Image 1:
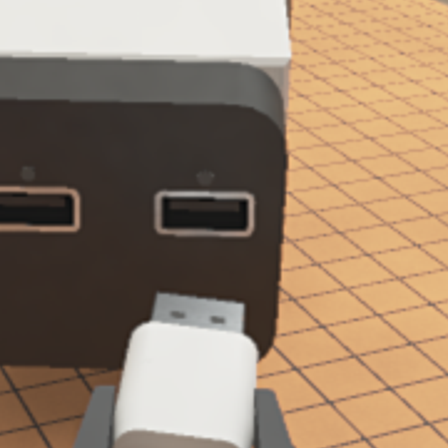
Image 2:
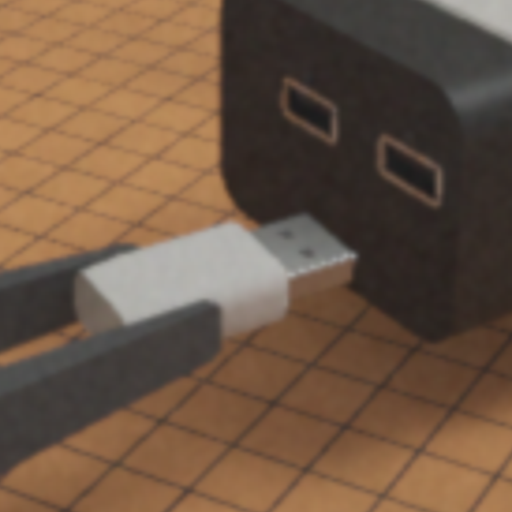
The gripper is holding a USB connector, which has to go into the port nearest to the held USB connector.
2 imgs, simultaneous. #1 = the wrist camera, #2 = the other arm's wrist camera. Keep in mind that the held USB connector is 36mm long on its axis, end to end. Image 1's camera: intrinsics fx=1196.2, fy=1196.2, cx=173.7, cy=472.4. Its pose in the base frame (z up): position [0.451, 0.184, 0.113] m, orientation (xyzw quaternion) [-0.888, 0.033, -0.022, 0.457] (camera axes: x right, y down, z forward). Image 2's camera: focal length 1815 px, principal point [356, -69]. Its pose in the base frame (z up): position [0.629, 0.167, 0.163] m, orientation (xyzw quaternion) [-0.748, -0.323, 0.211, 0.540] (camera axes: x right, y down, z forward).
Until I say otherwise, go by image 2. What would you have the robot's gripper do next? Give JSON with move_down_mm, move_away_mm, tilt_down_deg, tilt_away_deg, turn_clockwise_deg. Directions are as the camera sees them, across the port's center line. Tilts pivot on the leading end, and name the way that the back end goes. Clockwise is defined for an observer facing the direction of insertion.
{"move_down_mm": -6.7, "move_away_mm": -4.8, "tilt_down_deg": 1, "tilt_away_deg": -1, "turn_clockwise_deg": -6}
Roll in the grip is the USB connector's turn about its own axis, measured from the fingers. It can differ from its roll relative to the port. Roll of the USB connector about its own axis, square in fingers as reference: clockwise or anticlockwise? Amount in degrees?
clockwise, 6°
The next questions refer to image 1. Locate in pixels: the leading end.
[198, 312]
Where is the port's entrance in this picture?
[204, 213]
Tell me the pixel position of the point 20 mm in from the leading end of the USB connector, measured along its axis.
[188, 388]
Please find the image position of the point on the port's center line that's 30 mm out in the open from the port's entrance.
[197, 313]
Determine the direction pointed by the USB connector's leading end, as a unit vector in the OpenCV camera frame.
[0.08, -0.58, 0.81]
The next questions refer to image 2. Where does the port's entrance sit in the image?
[409, 170]
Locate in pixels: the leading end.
[329, 246]
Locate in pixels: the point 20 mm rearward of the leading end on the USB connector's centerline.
[208, 285]
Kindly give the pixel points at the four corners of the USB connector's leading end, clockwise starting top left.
[306, 212], [354, 254], [351, 281], [304, 239]
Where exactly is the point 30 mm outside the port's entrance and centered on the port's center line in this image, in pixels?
[237, 225]
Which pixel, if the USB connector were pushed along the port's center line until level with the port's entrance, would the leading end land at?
[406, 220]
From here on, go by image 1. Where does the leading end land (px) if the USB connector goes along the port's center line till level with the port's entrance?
[201, 266]
